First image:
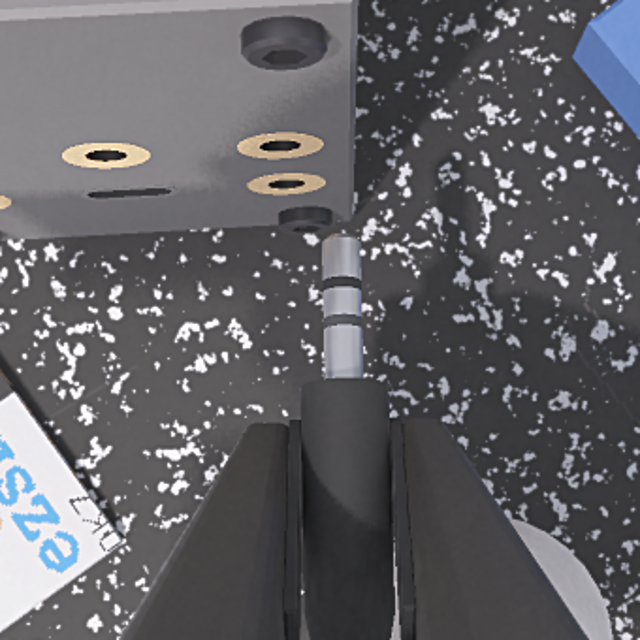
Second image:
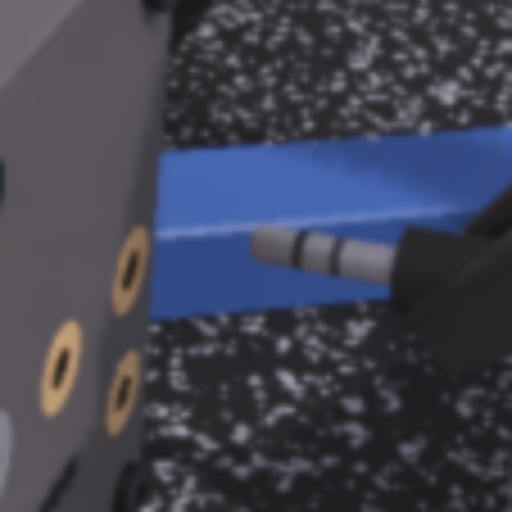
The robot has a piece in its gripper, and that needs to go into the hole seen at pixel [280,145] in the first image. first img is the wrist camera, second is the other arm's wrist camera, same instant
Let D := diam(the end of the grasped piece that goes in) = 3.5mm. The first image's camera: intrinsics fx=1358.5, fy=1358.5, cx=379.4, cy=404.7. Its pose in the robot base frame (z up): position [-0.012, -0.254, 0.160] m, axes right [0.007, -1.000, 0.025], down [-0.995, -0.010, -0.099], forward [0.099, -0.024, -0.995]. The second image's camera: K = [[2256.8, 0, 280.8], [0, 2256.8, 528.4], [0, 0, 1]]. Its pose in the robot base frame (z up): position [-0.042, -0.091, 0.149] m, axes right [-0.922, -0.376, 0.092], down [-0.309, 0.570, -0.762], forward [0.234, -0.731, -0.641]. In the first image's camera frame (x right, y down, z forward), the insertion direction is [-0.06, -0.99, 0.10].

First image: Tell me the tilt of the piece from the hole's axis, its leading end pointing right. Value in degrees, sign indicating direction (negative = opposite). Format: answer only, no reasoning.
2
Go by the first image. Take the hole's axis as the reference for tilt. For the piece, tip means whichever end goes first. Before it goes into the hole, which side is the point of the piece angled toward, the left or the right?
It's angled toward the right.
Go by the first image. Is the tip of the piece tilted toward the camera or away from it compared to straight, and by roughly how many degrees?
Away from the camera, 6°
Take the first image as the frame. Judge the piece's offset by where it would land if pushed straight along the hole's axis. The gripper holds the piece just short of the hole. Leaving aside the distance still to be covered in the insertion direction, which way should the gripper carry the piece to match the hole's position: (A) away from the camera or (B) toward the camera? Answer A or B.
A
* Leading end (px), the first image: (340, 237)
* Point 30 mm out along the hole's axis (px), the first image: (299, 464)
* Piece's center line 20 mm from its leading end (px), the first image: (346, 453)
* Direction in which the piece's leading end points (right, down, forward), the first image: [-0.03, -0.98, 0.20]
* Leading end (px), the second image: (253, 241)
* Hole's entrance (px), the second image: (130, 270)
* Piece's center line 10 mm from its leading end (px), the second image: (359, 261)
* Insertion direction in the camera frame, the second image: [-0.95, -0.27, 0.18]
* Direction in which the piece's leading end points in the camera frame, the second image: [-0.94, -0.21, 0.28]
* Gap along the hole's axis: 9.8 mm
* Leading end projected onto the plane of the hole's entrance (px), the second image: (152, 215)
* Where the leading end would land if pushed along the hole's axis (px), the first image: (334, 133)
